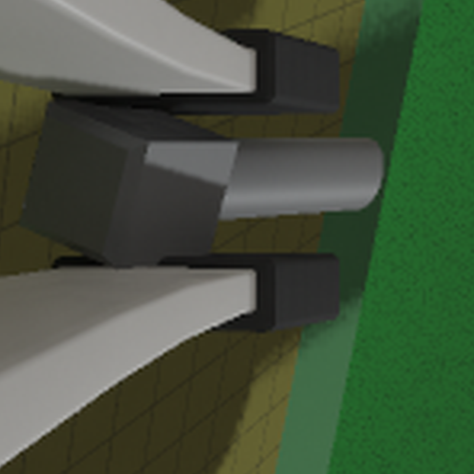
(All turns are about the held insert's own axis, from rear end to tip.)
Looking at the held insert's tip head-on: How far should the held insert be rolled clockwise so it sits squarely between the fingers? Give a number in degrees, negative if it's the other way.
+19
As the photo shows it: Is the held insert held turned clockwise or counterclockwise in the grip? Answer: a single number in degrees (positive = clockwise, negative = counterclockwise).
+19
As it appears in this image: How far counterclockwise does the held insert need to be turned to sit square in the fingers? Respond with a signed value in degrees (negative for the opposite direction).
+19
